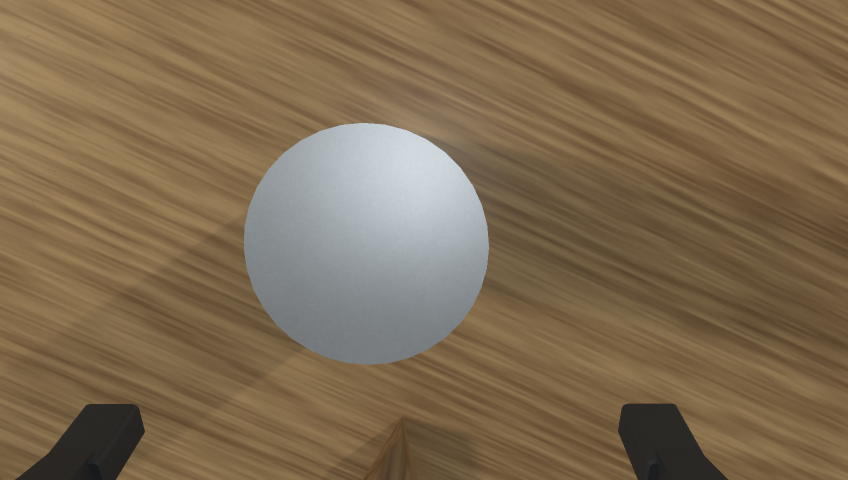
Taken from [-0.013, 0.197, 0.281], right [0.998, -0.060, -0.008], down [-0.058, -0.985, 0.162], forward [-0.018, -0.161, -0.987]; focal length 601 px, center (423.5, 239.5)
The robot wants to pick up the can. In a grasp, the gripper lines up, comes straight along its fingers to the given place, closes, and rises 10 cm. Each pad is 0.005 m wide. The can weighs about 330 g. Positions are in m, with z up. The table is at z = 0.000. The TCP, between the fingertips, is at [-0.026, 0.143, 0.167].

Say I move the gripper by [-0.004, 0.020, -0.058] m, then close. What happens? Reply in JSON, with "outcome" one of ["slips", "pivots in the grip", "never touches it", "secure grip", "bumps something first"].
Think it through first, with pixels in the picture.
Open fingertips: [213, 263] and [541, 262]
Their height above the table: 0.109 m
Way in: clear.
The fingers overlap it by 0.014 m from their tips.
Width at the pads: 0.064 m
Once gripped, the pads press on it about 5° from head-on.
Weight: about 330 g
Center of mass: [383, 218]
The pads can hold that.
Answer: {"outcome": "secure grip"}
